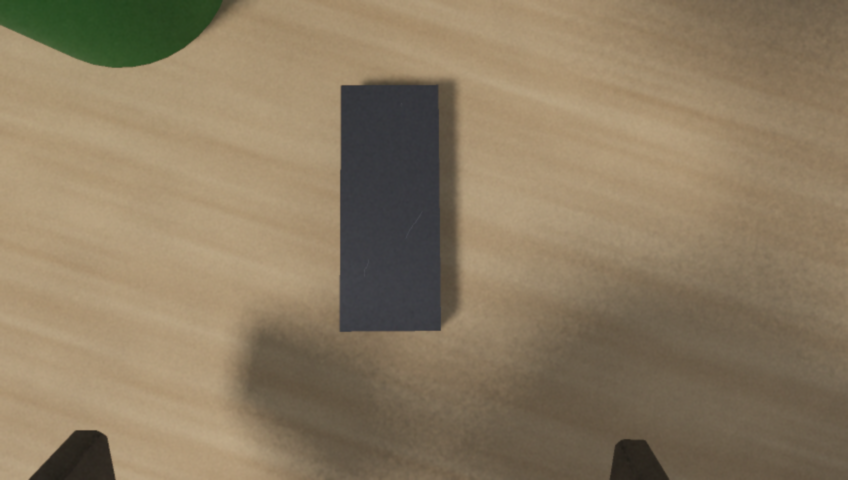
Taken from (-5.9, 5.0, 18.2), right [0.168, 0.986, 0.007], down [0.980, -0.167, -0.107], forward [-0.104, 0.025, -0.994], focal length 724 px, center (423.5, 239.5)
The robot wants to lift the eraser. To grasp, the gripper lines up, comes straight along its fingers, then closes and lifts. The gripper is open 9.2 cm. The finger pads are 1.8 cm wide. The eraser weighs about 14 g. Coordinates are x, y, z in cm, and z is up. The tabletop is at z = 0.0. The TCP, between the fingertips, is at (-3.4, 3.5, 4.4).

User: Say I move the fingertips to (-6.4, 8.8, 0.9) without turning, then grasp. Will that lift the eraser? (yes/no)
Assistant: no

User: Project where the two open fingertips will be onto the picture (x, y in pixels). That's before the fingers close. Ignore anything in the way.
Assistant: (379, 266) and (764, 273)

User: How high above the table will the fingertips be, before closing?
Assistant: 0.9 cm

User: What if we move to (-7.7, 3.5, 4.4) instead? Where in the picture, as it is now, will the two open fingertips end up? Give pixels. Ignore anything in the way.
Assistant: (85, 236) and (566, 245)

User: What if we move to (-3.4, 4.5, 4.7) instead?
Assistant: (159, 459) and (668, 467)

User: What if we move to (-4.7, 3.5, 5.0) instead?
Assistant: (90, 394) and (604, 403)
